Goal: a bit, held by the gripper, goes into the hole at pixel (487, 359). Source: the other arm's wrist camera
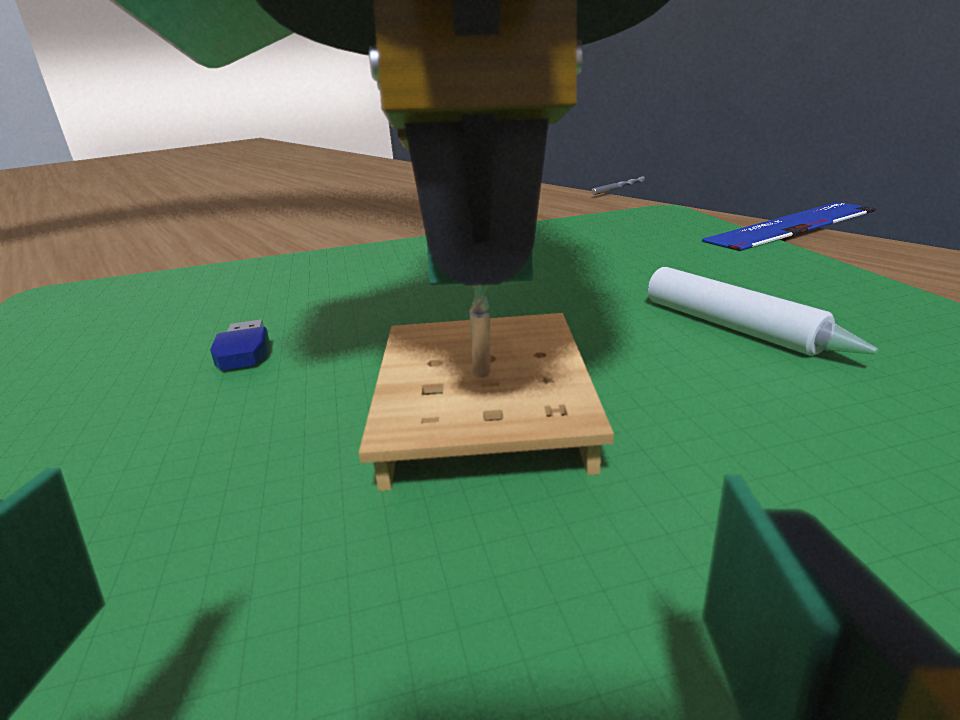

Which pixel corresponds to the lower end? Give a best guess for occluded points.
(481, 371)
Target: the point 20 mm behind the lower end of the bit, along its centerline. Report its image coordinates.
(479, 321)
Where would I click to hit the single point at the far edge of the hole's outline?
(487, 355)
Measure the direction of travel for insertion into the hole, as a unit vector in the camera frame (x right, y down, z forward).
[0.07, 0.89, 0.45]
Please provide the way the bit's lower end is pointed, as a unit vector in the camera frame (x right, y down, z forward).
[0.02, 0.62, 0.78]
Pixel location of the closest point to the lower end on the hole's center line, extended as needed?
(487, 356)
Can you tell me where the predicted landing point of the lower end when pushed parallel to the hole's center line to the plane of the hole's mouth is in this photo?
(481, 374)
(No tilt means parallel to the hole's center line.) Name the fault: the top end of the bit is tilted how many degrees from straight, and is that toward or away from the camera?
25 degrees toward the camera
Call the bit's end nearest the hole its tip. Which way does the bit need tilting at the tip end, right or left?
Right
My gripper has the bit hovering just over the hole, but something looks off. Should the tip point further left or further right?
Further right.
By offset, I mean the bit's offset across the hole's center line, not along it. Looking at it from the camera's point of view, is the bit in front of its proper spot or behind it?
front
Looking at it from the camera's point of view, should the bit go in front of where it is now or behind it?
behind
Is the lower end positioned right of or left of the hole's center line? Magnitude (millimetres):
1.9 mm left
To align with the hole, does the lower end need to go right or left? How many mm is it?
1.9 mm right
